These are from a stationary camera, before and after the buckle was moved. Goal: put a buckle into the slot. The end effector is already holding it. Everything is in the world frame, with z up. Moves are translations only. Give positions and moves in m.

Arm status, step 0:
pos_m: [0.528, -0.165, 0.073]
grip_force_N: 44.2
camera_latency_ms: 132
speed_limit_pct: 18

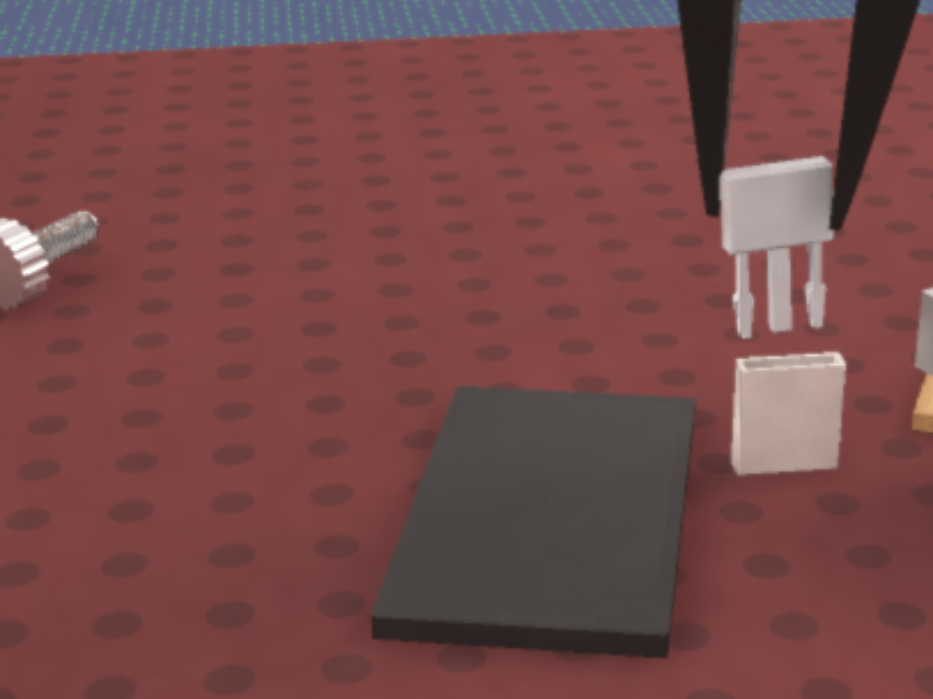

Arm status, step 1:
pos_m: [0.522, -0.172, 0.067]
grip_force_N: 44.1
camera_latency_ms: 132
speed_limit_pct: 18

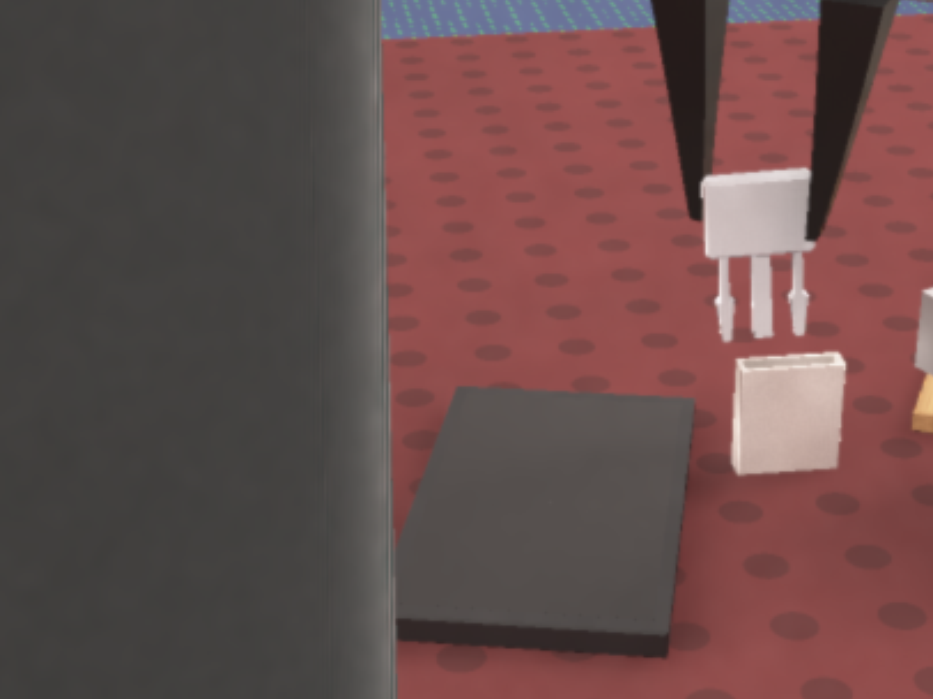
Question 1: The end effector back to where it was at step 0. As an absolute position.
[0.528, -0.165, 0.073]
